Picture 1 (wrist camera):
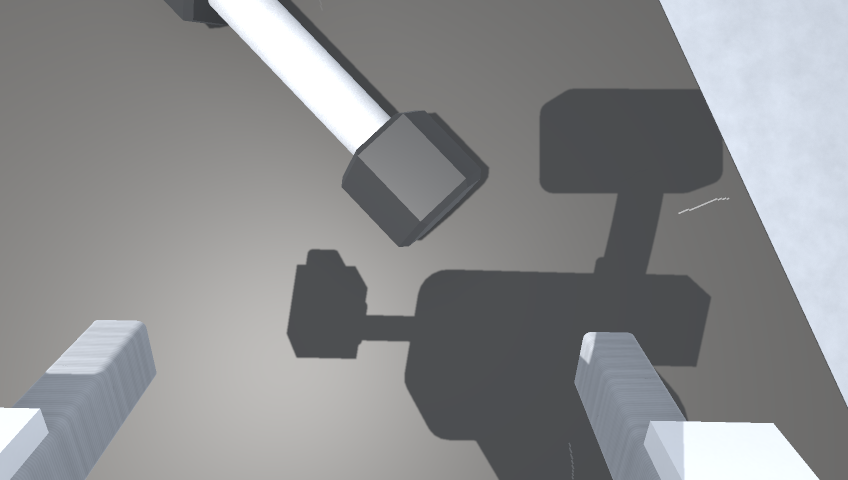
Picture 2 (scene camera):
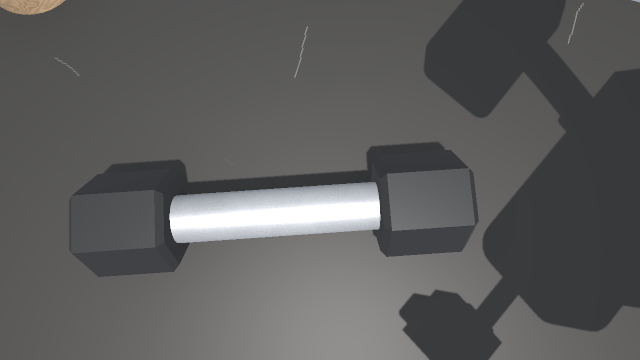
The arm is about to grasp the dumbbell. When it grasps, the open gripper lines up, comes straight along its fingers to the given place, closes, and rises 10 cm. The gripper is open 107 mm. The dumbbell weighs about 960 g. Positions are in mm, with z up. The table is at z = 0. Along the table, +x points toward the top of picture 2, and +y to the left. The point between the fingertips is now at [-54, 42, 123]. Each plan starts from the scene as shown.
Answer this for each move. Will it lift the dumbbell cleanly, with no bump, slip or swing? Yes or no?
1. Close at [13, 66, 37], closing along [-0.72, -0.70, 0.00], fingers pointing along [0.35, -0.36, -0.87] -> No
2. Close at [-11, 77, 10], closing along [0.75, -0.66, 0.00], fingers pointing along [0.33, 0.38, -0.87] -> No
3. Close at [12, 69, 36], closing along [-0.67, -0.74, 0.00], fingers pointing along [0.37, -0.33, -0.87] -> No
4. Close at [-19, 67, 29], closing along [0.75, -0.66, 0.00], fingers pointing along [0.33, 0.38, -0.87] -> No
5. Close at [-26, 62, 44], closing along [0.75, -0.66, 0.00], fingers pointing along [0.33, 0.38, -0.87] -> No
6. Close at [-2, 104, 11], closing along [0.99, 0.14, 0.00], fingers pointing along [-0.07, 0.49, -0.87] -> No
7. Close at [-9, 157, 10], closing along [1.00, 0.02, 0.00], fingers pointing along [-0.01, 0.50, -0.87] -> Yes
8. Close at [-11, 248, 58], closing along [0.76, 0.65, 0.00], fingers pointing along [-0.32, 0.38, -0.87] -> No
